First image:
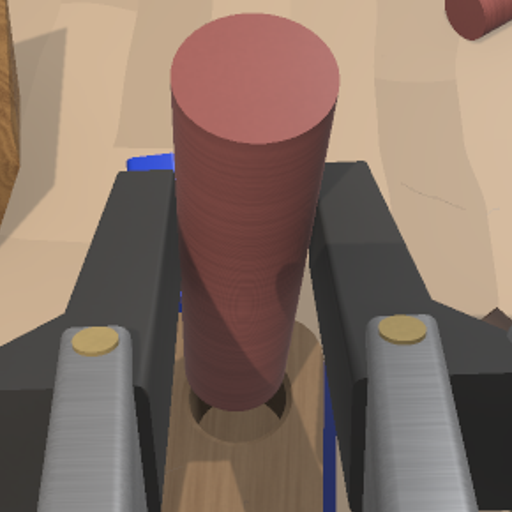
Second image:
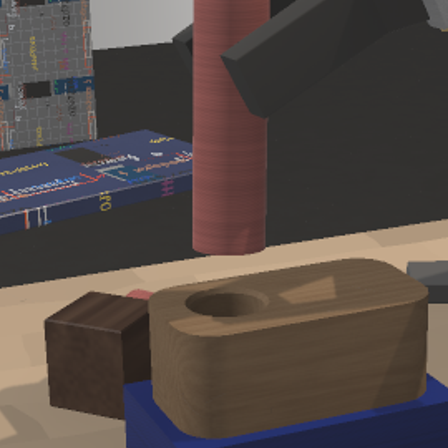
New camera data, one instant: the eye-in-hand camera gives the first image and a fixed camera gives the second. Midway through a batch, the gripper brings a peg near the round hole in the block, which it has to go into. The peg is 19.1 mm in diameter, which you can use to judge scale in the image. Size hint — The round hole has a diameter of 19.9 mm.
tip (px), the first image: [234, 364]
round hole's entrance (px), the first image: [237, 394]
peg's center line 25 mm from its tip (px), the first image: [239, 303]
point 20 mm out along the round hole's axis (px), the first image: [234, 347]
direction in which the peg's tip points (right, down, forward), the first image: [-0.01, 0.48, 0.88]
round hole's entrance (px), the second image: [227, 301]
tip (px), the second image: [228, 246]
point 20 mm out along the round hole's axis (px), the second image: [225, 229]
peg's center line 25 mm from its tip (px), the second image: [229, 152]
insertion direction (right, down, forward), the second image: [0.03, 0.94, 0.35]
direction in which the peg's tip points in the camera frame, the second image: [0.00, 0.96, 0.27]
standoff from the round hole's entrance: 15.2 mm
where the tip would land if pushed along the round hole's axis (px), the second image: [230, 301]
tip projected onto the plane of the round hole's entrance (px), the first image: [237, 398]

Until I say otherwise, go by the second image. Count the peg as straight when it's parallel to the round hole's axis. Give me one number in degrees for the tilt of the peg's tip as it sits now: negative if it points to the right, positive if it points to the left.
+2°

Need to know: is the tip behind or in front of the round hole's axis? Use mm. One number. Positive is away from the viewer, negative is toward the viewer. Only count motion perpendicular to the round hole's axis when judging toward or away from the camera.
0.4

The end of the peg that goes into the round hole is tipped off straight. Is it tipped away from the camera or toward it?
toward

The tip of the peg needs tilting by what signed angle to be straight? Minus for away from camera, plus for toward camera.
-5°
